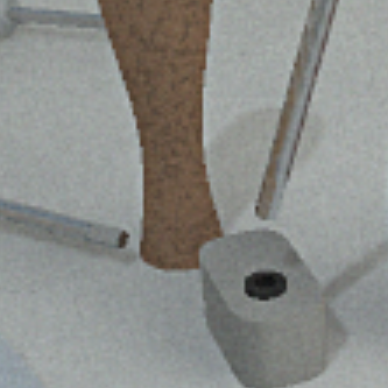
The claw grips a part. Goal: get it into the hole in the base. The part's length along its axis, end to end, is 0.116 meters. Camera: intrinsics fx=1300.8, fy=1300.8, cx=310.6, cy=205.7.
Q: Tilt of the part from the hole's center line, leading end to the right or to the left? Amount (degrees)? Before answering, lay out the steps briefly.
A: Leading end at [265, 216]
30 mm back along its center line: [298, 95]
If it were straight, that would be at [257, 98]
The difference has a component of 42.1 px to the right
At about 4.53 px/mm, that's 42.1 / 4.53 = 9.3 mm
Its top leans asin(9.3 / 30) = 18° that way, so its leading end points to the left
=> left, 18°
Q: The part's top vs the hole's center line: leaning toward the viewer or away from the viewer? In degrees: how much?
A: away, 8°
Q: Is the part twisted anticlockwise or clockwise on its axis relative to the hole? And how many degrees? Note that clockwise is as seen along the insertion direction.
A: Hard to tell from this view: somewhere between 10° clockwise and 51° anticlockwise. A closer look or another angle would help.
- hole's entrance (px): [265, 281]
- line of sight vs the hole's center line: 56°
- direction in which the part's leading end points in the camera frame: [-0.26, 0.90, 0.35]
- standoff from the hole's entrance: 17.5 mm
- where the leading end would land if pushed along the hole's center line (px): [269, 279]
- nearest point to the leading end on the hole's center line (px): [260, 218]
